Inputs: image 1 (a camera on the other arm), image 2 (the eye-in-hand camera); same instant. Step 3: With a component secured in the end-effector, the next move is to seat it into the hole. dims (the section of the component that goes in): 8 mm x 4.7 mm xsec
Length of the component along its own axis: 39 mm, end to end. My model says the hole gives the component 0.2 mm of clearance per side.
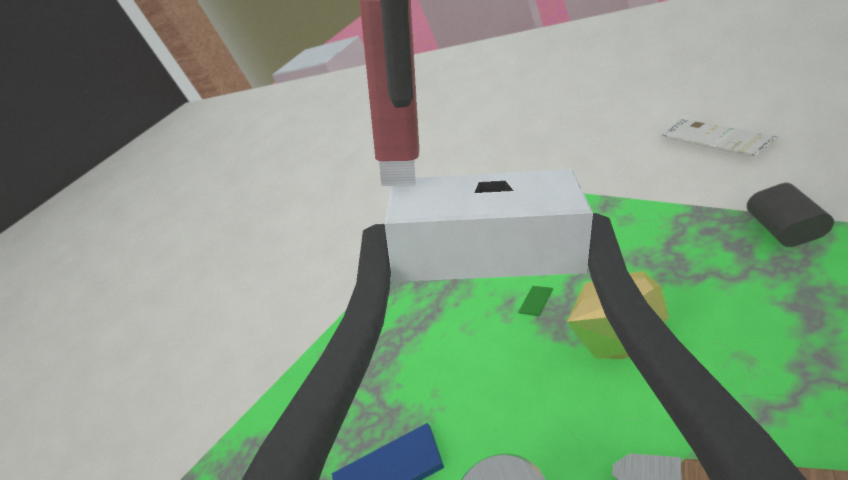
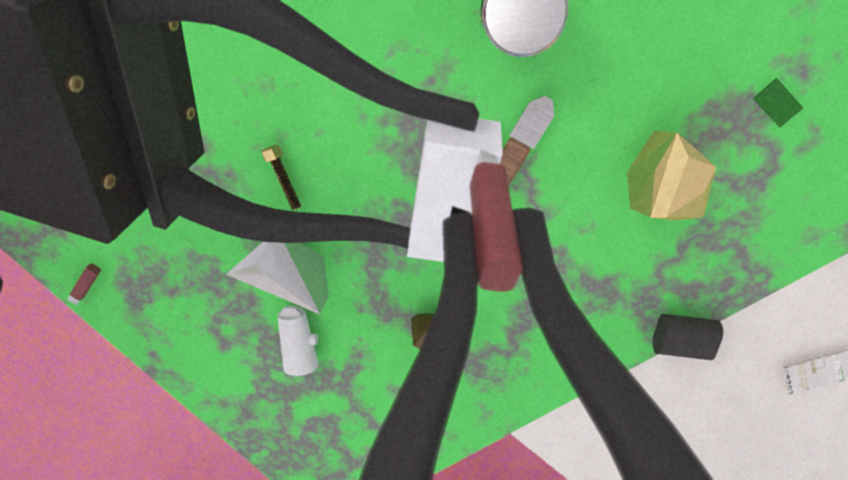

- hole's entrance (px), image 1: [493, 186]
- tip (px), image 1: [399, 181]
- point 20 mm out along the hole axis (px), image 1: [492, 100]
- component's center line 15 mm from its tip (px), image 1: [394, 118]
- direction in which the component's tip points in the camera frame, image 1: [0.05, 0.88, 0.48]
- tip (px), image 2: [485, 162]
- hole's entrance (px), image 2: [458, 218]
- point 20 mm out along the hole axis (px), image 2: [457, 268]
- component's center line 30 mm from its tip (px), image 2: [495, 244]
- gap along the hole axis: 0.9 mm
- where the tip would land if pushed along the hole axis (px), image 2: [485, 160]
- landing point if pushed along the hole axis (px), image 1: [400, 185]
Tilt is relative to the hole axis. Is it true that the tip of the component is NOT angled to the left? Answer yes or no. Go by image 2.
no
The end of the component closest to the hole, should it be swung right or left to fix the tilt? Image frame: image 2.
It should be swung right.
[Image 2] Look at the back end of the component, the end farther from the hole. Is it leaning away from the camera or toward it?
Away
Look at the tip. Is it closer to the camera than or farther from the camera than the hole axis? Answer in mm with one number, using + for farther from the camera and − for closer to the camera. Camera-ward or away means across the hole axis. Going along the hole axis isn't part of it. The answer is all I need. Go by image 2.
-20.5
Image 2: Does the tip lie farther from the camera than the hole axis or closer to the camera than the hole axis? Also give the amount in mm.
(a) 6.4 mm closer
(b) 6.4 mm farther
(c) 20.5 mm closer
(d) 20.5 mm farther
c
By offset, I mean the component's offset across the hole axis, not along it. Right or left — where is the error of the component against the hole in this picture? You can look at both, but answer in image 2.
Right
